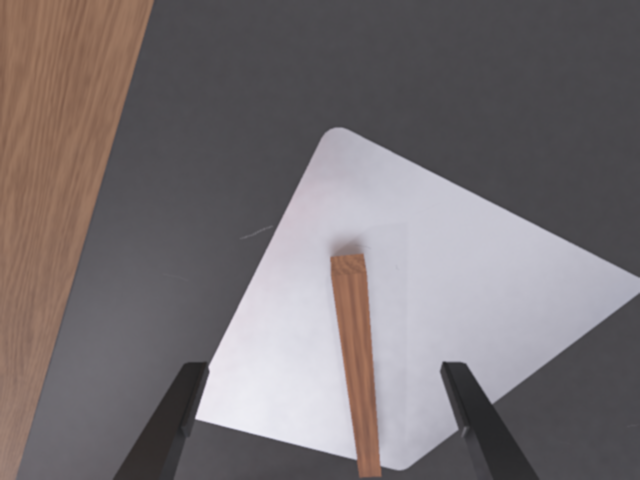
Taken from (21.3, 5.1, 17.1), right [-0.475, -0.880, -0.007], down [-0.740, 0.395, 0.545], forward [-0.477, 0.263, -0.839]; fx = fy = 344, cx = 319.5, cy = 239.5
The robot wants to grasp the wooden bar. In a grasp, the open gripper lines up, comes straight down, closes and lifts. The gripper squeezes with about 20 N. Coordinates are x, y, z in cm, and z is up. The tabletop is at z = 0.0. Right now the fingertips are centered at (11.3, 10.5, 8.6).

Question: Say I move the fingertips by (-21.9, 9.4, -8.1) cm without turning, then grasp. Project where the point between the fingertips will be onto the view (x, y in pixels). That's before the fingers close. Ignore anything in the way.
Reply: (345, 452)

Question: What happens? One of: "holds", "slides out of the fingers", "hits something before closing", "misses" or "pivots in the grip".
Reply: holds

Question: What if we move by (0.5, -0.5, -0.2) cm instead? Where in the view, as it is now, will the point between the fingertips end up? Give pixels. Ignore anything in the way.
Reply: (330, 349)

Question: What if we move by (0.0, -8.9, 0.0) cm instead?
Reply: (568, 283)
